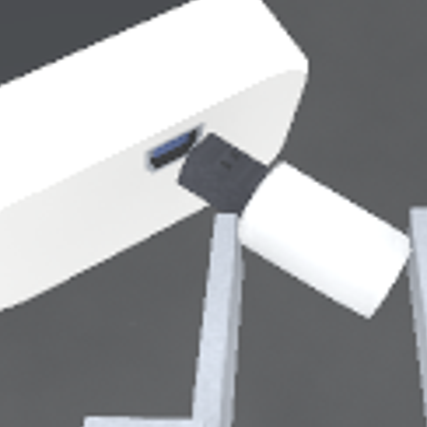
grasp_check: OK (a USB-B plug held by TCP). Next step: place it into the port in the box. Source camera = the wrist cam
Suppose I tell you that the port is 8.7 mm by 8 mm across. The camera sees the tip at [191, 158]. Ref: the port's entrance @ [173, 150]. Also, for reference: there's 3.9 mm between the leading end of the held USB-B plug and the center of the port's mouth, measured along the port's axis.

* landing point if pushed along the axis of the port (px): [178, 139]
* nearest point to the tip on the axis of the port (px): [186, 169]

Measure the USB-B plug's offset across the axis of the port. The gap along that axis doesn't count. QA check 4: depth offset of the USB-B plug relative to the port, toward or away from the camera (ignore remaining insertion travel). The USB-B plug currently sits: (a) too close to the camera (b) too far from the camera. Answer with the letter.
a

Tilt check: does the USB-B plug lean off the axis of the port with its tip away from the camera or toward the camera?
toward

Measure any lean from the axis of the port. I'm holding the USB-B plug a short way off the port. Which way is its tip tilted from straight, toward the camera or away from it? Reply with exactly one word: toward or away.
toward

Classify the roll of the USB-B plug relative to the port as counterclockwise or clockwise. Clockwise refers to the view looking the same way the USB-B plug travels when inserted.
clockwise

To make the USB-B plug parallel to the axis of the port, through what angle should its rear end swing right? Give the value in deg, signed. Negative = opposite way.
-23
